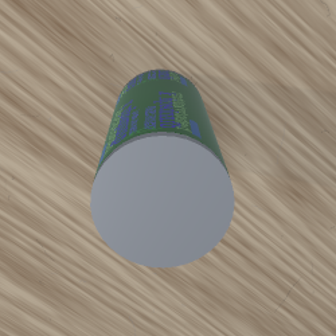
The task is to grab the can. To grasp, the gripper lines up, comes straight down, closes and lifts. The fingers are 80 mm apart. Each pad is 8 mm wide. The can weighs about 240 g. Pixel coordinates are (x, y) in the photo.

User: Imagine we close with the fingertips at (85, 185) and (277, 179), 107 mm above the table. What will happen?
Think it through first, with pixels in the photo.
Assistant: Way in: clear.
The fingers overlap it by 27 mm from their tips.
Width at the pads: 54 mm
Once gripped, the pads press on it head-on.
Weight: about 240 g
Center of mass: (160, 148), 2 mm horizontally from the middle of where it's gripped
The pads can hold that.
Answer: It's held firmly, and lifts cleanly.
